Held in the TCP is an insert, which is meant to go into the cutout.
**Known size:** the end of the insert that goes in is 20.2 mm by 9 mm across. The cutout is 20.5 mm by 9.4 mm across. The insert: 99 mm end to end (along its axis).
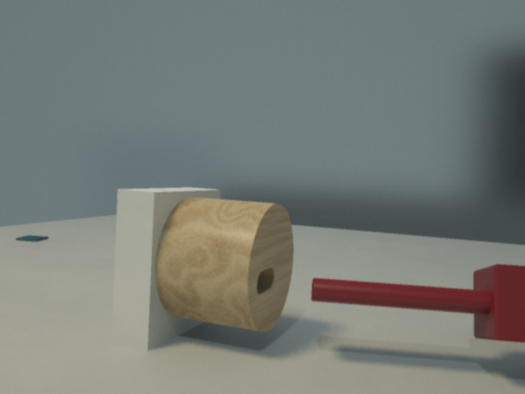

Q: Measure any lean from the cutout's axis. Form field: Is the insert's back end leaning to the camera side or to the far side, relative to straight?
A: The back end leans 16° to the far side.

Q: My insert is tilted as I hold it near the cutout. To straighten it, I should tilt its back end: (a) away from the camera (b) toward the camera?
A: b

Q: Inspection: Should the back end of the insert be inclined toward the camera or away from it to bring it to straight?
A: The back end should be inclined 16° toward the camera.

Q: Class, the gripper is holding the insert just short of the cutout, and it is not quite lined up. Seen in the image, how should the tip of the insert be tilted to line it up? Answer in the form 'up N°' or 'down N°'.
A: up 3°

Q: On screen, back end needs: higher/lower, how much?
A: Lower, 3°

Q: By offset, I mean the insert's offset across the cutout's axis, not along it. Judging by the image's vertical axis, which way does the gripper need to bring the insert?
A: Up

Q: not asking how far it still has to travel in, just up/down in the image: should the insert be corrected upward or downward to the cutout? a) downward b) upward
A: b
